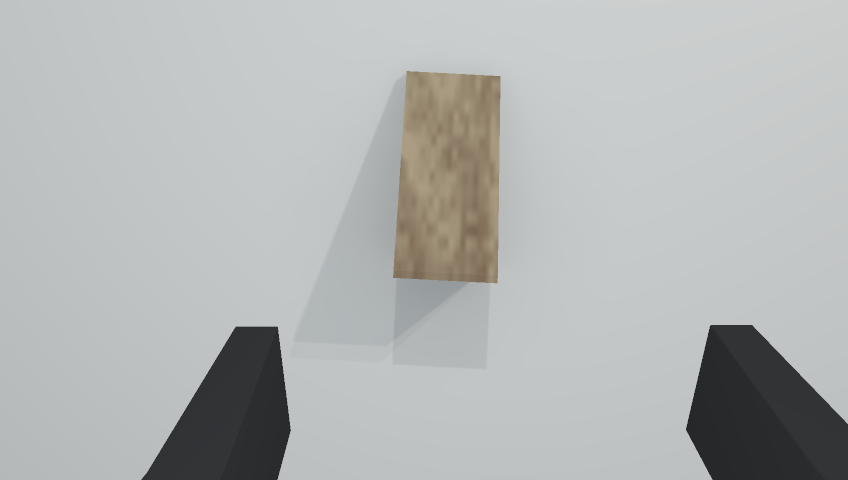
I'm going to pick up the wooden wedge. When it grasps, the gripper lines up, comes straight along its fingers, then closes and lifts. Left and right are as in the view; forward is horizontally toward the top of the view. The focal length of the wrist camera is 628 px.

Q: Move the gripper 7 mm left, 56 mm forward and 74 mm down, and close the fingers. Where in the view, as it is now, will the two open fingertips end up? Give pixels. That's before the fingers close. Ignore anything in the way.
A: (314, 81) and (556, 80)

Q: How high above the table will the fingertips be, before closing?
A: 24 mm

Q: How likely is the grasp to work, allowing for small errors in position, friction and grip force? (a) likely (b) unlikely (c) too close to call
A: b
